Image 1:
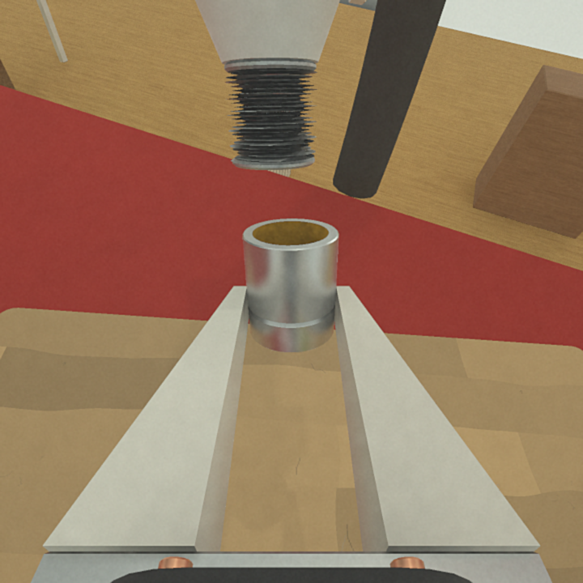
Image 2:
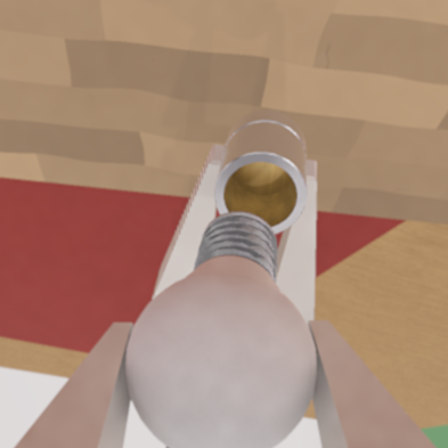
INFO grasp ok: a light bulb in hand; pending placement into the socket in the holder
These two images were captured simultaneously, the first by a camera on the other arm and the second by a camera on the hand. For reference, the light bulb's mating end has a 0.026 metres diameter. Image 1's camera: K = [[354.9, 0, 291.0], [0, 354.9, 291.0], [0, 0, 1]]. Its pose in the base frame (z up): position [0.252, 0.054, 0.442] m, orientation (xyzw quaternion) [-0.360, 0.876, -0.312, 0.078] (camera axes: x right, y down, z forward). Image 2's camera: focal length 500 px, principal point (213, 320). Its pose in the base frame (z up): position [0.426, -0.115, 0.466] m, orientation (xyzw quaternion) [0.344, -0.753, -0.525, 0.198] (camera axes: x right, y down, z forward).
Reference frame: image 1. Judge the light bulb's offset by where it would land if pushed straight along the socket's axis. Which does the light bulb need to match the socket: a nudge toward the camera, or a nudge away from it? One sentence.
It needs a nudge away from the camera.
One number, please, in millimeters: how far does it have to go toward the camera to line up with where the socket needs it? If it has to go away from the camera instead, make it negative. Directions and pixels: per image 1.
-5.2 mm
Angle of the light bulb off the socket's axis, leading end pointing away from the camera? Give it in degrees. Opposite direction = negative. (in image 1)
0
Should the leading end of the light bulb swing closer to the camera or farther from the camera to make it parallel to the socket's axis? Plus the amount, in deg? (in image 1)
0°
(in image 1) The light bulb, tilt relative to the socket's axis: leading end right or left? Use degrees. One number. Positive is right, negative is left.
0
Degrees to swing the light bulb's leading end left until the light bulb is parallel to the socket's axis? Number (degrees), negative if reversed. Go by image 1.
0
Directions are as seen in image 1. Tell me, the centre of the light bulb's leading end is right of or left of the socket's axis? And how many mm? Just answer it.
4.9 mm left
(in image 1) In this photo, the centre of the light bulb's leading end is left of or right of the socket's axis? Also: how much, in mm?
4.9 mm left
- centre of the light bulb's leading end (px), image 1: (273, 163)
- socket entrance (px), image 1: (290, 232)
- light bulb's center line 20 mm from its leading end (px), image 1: (271, 88)
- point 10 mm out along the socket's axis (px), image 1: (290, 203)
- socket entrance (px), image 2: (260, 197)
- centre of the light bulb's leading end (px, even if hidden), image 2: (239, 243)
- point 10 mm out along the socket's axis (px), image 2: (258, 211)
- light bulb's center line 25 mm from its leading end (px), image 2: (232, 289)
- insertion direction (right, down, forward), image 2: [0.12, -0.67, 0.73]
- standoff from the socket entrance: 23.5 mm
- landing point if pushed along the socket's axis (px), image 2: (244, 207)
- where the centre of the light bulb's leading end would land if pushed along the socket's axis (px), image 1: (276, 237)
